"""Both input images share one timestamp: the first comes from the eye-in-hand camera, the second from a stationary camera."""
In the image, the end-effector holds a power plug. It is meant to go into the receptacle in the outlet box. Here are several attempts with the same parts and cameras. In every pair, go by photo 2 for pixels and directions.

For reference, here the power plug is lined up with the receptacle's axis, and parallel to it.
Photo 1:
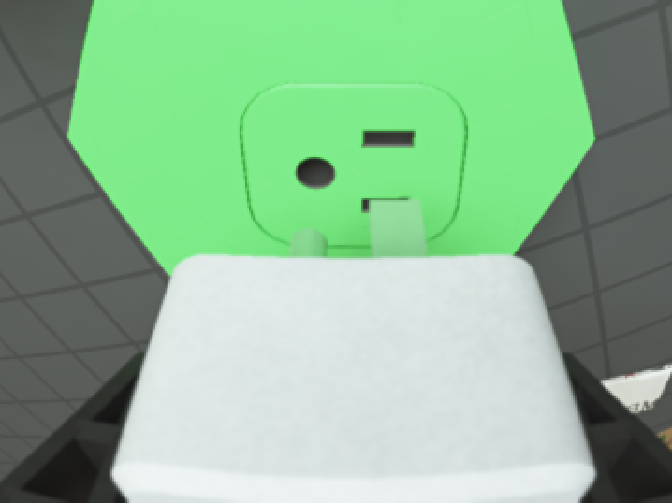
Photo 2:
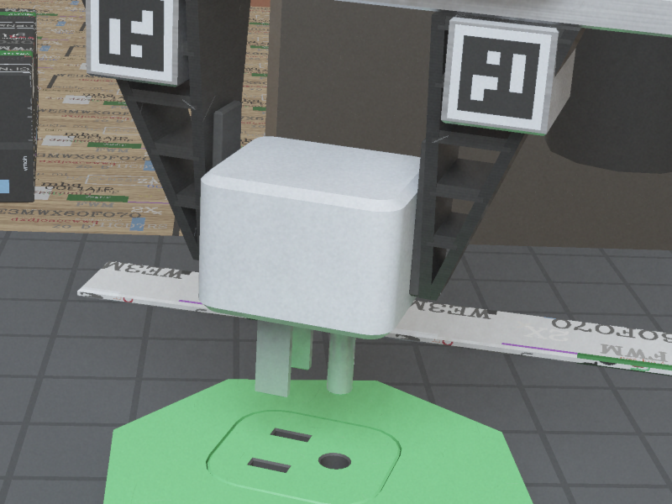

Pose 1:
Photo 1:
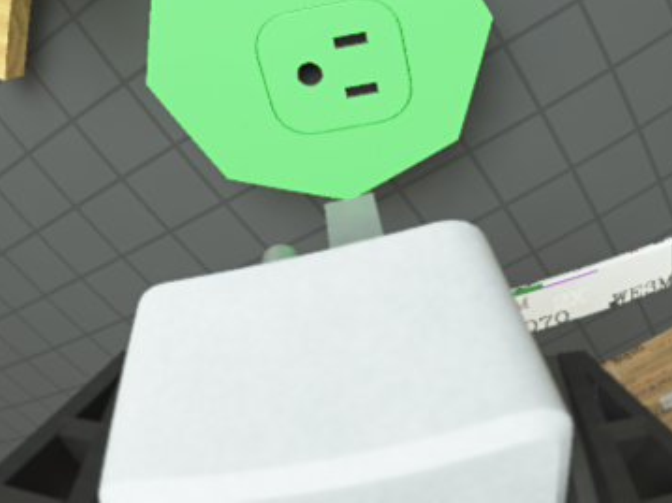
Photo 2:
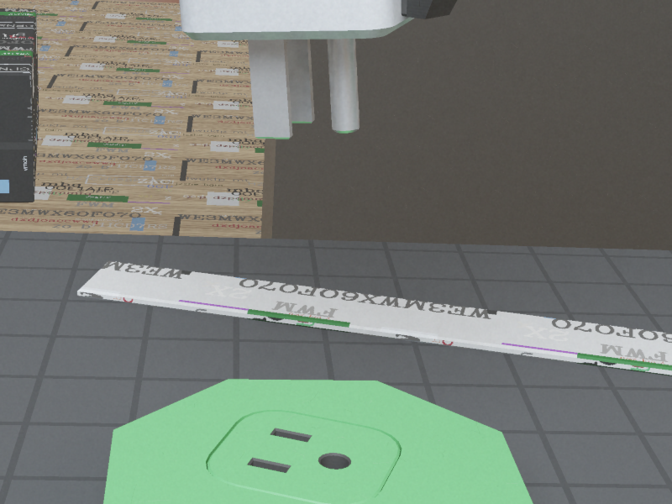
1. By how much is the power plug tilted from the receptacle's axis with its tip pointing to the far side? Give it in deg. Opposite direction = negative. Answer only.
-3
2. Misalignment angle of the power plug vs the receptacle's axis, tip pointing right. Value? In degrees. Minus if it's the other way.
+6
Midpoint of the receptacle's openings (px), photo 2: (305, 454)

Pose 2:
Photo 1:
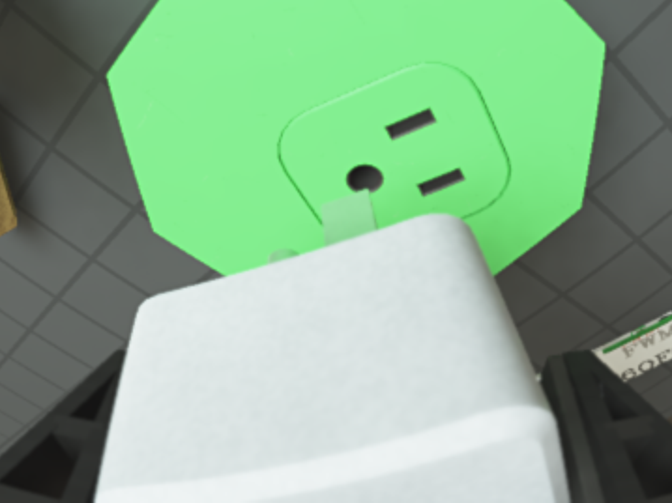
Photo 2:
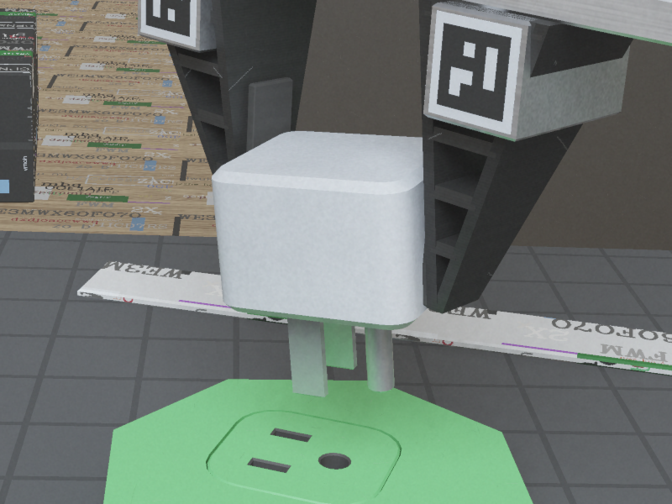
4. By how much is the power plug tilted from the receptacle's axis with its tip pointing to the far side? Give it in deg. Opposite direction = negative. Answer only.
-1
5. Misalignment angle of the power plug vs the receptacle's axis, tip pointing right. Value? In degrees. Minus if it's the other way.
+7
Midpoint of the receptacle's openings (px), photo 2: (305, 454)

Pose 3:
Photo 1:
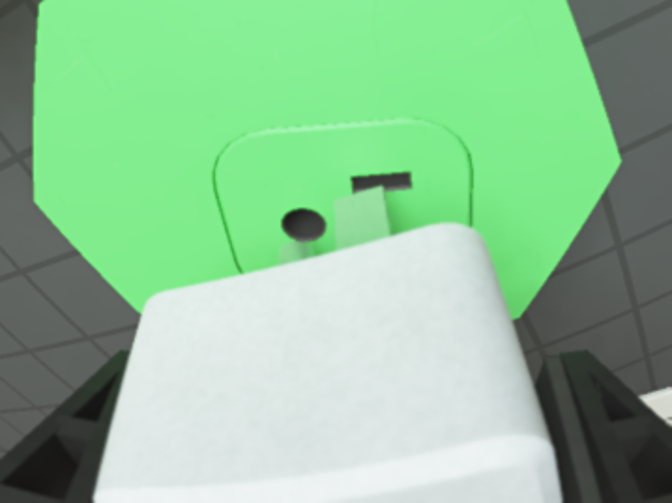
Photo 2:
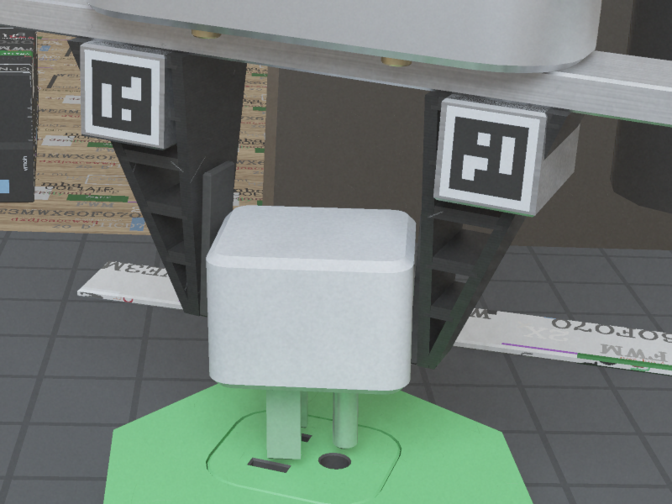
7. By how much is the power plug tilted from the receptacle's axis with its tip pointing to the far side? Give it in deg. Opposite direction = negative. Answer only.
0
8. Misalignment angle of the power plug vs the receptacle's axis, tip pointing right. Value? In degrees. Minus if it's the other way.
+3
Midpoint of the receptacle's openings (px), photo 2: (305, 454)
